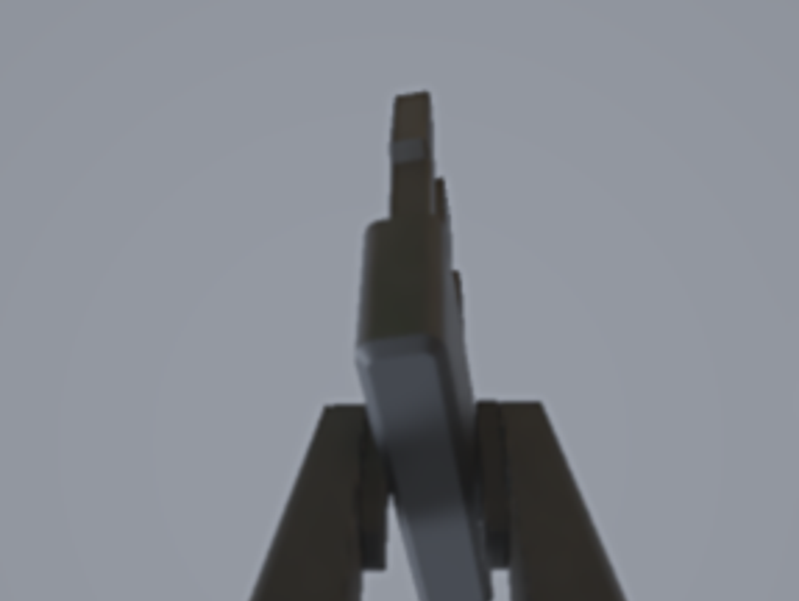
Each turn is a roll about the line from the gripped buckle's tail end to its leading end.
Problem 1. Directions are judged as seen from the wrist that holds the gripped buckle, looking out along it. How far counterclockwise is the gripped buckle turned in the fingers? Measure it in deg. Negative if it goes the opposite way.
8
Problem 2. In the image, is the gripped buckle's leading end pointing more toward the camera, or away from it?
away
